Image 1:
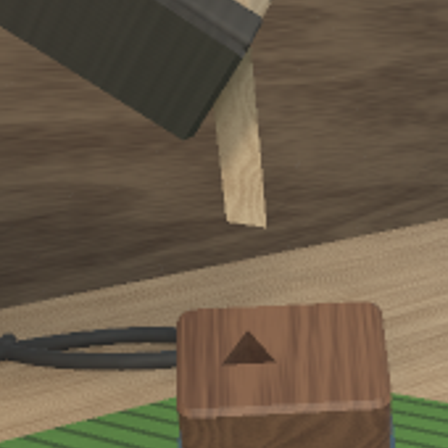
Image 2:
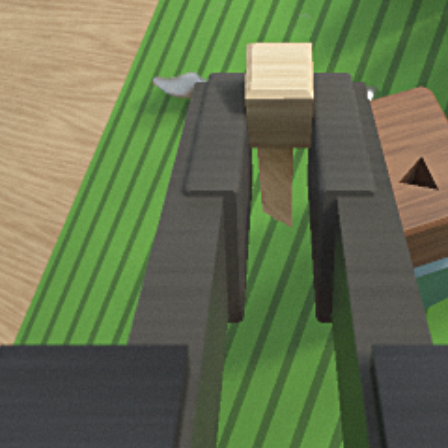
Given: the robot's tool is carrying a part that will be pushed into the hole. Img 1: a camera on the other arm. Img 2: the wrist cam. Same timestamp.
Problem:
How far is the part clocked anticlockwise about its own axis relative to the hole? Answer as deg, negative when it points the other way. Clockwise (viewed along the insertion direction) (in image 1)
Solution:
-18
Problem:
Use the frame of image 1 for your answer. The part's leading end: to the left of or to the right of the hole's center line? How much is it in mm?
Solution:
2.2 mm right
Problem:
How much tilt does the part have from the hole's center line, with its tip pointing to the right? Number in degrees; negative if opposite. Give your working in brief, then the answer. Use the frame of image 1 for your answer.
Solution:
Tip at (250, 217)
30 mm back along its center line: (237, 82)
If it were straight, that would be at (240, 84)
The difference has a component of 3.2 px to the left
At about 5.69 px/mm, that's 3.2 / 5.69 = 0.6 mm
Its back end leans asin(0.6 / 30) = 1° that way, so its tip points to the right
So: 1
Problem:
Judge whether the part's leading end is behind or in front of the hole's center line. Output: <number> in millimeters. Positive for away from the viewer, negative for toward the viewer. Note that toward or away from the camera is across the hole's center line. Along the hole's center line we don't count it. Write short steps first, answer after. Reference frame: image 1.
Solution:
Image 1: tip at (250, 217), hole at (248, 352)
Image 2: tip at (281, 211), hole at (419, 175)
Let g be the gap along the axis, d the offset away from image 1's camera, and s the offset to the right in image 1
s ≈ 2.2 mm
In image 1 it looks 25.9 mm out along the axis: 0.7 g + 0.71 d = 25.9
In image 2 it looks -19.8 mm out along the axis: 0.48 g - 0.62 d + 0.63 s = -19.8
Solving: g = 1.3 mm, d = 35.2 mm
So: 35.2
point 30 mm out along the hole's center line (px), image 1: (237, 221)
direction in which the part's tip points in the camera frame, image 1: [0.00, 0.63, 0.77]
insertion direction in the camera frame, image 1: [-0.02, 0.62, 0.78]
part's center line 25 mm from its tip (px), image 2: (281, 165)
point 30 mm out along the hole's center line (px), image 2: (444, 112)
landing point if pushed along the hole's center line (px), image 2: (281, 213)
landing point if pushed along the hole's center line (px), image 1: (250, 221)
